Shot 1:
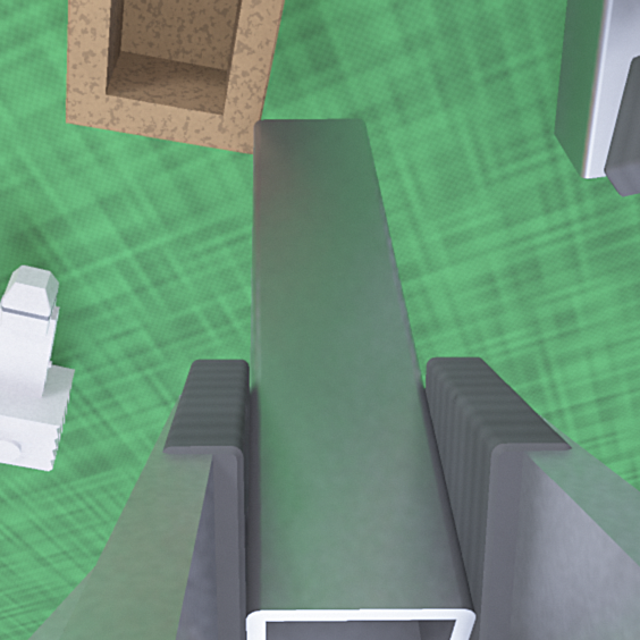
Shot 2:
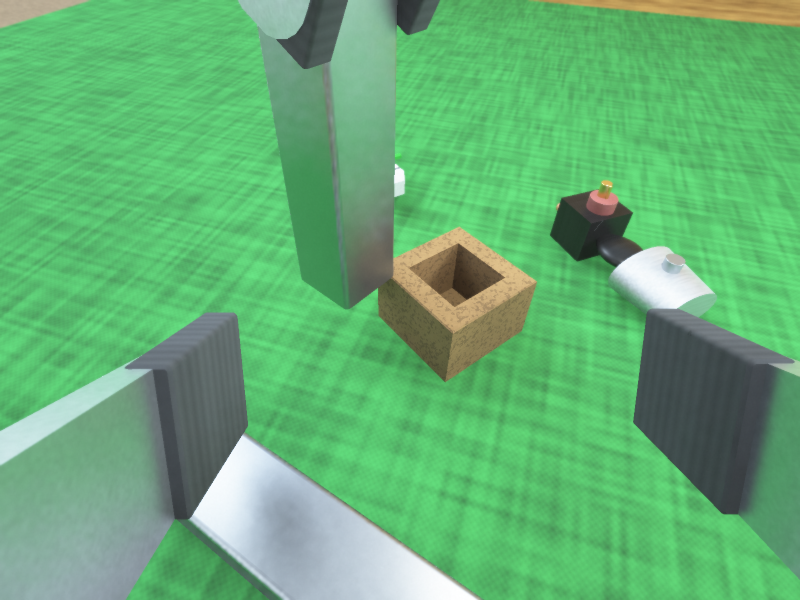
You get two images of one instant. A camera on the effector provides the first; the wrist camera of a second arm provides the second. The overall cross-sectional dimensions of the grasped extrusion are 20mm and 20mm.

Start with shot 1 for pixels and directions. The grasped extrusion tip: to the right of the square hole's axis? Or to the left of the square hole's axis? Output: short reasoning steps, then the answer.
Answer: Leading end at (308, 169), square hole at (171, 47)
Gap along the axis ≈ 0.3 mm
Pushed straight in, it lands at (308, 168)
Its miss has a component of 141.0 px to the right
Scale that way ≈ 5.69 px/mm
Offset = 141.0 / 5.69 = 24.8 mm
So: Right
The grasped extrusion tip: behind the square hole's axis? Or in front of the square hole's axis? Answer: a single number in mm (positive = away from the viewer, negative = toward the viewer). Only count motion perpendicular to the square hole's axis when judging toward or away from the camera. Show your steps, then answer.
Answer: Shot 1: leading end at (308, 169), square hole at (171, 47)
Shot 2: leading end at (347, 276), square hole at (456, 272)
Let g be the gap along the axis, d the offset away from shot 1's camera, and s the offset to the right in shot 1
s ≈ 24.8 mm
In shot 1 it looks 13.8 mm out along the axis: 0.37 g + 0.9 d - 0.22 s = 13.8
In shot 2 it looks -5.4 mm out along the axis: 0.75 g + 0.37 d - 0.54 s = -5.4
Solving: g = 0.1 mm, d = 21.3 mm
So: 21.3
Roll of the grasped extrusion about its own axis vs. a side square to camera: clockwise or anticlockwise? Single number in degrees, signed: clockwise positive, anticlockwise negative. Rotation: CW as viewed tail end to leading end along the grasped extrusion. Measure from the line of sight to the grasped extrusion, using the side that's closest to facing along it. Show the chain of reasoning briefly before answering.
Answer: Across its leading end, its midline runs from (254, 170) to (362, 169)
Square to the camera, that would run from (254, 175) to (362, 163)
So it's rolled about 6° clockwise
So: 6
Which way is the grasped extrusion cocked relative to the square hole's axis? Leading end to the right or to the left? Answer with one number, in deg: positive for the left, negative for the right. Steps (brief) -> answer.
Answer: Leading end at (308, 169)
50 mm back along its center line: (325, 350)
If it were straight, that would be at (325, 350)
The difference has a component of 0.0 px to the left
At about 7.26 px/mm, that's 0.0 / 7.26 = 0.0 mm
Its tail end leans asin(0.0 / 50) = 0° that way
So: 0
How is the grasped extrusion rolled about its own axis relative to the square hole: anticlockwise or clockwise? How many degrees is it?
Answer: Anticlockwise, 11 deg
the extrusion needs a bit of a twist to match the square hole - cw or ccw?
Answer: cw
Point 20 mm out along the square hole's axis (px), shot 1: (159, 99)
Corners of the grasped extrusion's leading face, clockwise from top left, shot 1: (253, 119), (366, 118), (358, 215), (255, 216)
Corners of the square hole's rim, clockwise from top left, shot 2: (408, 268), (458, 243), (505, 277), (454, 307)
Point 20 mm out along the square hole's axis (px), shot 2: (464, 217)
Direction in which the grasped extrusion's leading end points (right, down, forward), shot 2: [-0.02, 0.71, 0.71]
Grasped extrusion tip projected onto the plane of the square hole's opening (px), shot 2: (347, 277)
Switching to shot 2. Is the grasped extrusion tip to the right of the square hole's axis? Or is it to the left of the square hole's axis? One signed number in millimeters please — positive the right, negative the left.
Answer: -32.5
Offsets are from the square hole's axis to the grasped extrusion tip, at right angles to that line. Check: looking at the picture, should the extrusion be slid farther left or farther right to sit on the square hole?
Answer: Farther right
